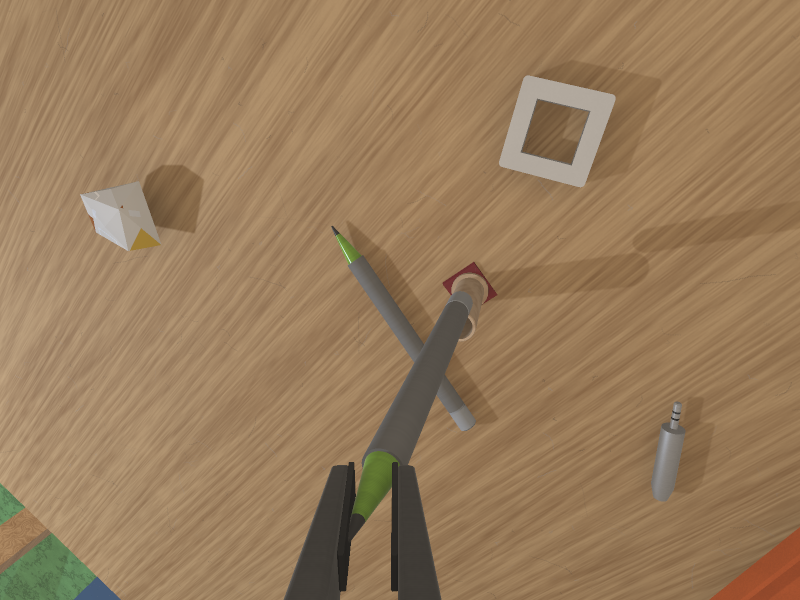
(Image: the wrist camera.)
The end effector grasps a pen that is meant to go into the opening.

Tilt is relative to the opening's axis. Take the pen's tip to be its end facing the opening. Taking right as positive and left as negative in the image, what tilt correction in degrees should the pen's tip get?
-3°
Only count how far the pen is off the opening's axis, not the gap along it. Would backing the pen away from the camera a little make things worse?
No
